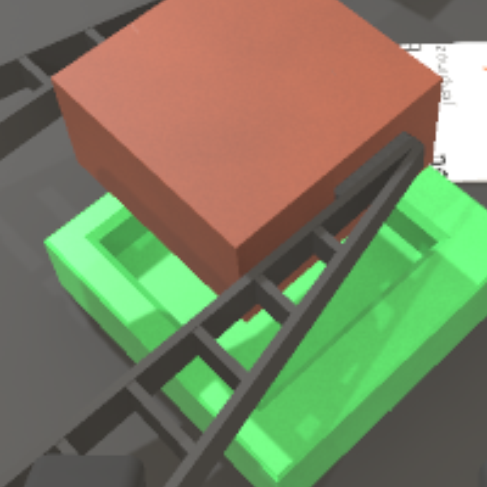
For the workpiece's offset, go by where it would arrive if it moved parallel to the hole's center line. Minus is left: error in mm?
-1.0 mm
